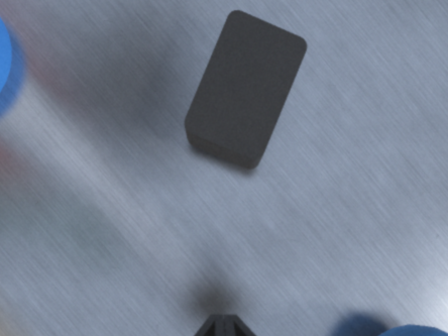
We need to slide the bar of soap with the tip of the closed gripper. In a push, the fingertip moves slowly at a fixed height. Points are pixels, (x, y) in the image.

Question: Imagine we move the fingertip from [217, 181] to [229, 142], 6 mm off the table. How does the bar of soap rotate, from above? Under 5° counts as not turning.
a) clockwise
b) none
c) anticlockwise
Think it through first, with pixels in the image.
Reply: In the image, it goes mostly up.
The center of mass is at [244, 93]. Projected to the push's height, it's at [243, 97].
The push's line passes through the center of mass.
Pushing up, through the center of mass, slides it with almost no turn.
Answer: b
